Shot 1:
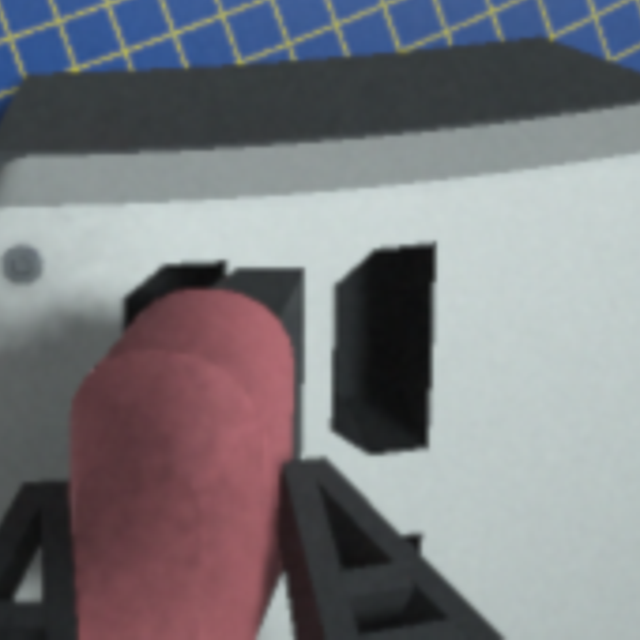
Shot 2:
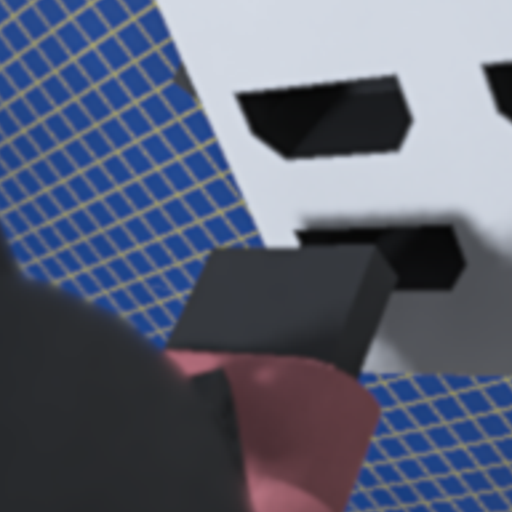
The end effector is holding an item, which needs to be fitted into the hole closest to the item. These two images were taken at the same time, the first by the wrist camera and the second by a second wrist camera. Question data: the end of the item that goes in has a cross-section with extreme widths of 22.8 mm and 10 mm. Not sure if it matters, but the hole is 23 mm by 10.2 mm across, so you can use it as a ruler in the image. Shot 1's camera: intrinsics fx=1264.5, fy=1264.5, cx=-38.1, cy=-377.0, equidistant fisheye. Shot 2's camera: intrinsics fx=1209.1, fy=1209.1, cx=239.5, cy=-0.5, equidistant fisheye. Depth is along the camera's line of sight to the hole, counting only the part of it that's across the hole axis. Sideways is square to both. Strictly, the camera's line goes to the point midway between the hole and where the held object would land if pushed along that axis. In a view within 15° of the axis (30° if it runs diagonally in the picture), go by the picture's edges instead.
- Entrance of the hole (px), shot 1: [175, 370]
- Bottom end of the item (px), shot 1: [249, 381]
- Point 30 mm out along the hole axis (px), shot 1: [188, 512]
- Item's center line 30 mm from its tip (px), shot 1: [160, 539]
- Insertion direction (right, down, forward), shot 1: [0.13, 0.20, 0.97]
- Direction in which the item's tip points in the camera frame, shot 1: [0.40, 0.18, 0.90]
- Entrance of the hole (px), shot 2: [382, 259]
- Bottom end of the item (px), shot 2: [310, 270]
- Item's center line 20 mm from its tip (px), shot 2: [247, 417]
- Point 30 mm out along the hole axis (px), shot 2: [267, 426]
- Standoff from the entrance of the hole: 1.02 cm
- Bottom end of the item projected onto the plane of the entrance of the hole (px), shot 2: [347, 220]
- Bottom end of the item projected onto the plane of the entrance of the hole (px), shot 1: [239, 342]
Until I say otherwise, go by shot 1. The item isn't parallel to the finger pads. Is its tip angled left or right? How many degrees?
Right, 22°
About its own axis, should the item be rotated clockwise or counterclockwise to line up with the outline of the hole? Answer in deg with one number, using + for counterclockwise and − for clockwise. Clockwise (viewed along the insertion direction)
0
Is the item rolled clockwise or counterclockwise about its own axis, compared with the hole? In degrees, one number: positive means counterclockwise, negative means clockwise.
0
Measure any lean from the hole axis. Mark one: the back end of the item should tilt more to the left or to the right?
right
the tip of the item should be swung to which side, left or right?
left
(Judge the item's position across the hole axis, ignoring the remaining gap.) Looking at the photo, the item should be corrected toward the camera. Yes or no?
No
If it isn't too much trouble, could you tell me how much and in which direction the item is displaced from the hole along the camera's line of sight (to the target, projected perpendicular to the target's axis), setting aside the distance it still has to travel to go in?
1.7 mm toward the camera
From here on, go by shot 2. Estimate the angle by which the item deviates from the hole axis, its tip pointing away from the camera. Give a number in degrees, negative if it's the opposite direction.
-12
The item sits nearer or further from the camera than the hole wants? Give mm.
Nearer, 2.3 mm.
